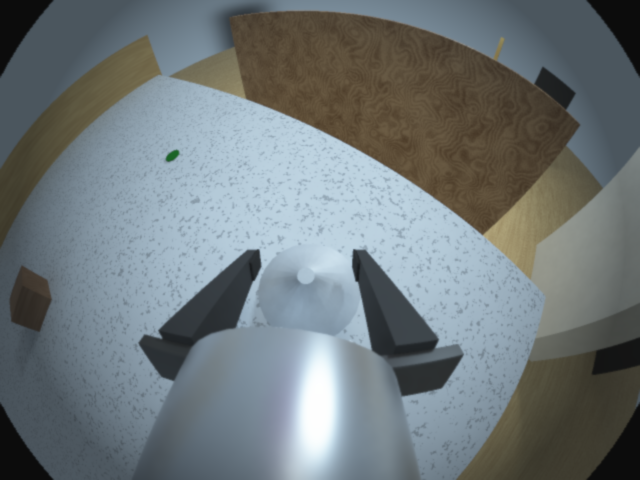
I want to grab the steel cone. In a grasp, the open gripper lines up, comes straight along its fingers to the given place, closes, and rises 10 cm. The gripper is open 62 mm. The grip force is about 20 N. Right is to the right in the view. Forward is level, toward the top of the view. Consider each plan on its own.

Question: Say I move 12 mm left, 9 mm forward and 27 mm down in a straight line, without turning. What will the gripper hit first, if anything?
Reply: The steel cone

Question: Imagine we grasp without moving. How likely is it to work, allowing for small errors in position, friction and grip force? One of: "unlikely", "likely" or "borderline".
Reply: unlikely

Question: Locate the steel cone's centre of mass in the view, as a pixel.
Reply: [308, 286]
